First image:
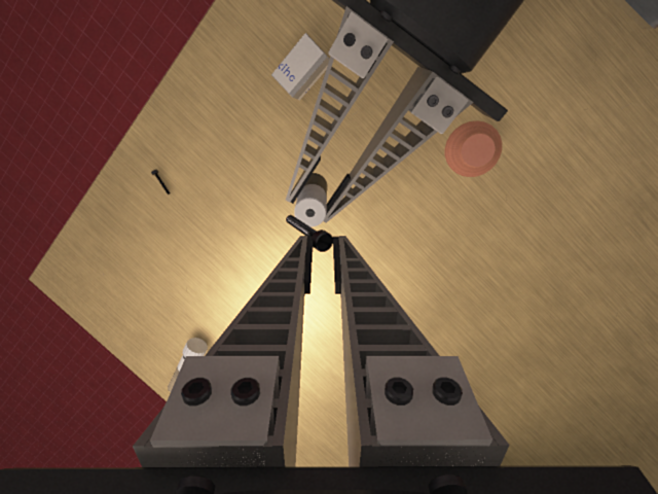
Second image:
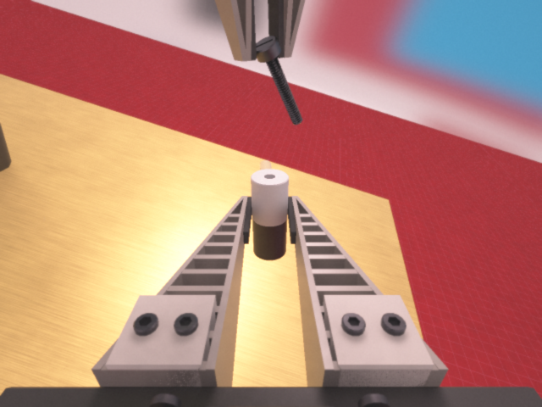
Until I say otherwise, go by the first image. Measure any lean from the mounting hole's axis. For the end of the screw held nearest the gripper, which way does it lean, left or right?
right
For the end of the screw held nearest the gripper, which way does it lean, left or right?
right
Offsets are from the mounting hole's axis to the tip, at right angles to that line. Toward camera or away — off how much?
6.0 mm toward the camera.
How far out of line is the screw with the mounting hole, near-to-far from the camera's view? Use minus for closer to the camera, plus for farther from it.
-6.0 mm
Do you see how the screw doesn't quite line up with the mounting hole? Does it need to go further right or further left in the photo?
It needs to go further right.
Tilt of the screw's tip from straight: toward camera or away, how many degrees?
Away, 13°
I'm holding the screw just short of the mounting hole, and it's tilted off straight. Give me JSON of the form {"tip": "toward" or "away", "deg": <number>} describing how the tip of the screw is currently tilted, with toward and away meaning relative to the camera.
{"tip": "away", "deg": 13}
